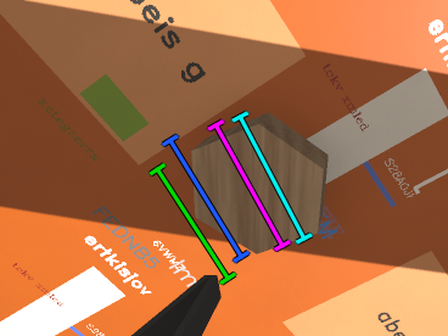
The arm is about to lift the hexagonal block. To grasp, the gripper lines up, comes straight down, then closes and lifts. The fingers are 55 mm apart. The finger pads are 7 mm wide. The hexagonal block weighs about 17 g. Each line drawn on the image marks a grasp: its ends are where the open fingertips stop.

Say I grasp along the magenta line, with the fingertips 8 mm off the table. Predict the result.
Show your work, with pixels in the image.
Open fingertips: (215, 125) and (282, 245)
Way in: clear.
The fingers overlap it by 7 mm from their tips.
Width at the pads: 47 mm
Once gripped, the pads press on it head-on.
Weight: about 17 g
Center of mass: (262, 185), 5 mm horizontally from the middle of where it's gripped
The pads can hold that.
Answer: It's held firmly, and lifts cleanly.
